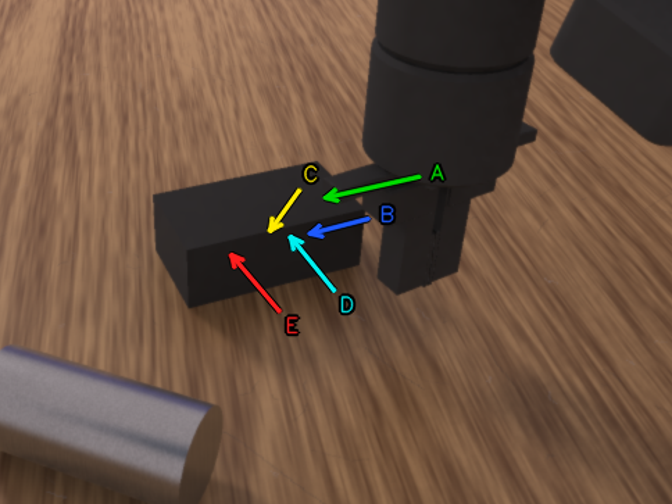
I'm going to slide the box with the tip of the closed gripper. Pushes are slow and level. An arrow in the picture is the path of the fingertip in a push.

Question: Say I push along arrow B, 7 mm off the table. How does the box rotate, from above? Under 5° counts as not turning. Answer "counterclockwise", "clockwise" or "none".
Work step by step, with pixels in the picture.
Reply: The push goes from [368, 218] to [310, 233].
In the picture, it goes mostly left.
The center of mass is at [257, 230]. Projected to the push's height, it's at [256, 245].
The push's line passes through the center of mass.
Pushing left, through the center of mass, slides it with almost no turn.
Answer: none
